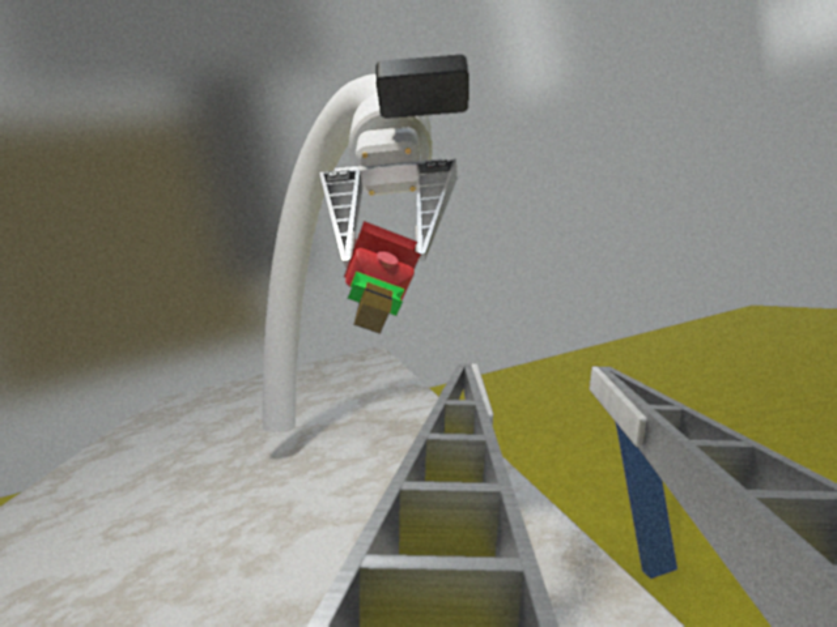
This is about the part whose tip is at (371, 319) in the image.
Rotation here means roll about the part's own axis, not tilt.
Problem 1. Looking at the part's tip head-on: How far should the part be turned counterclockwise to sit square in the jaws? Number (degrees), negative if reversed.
+28
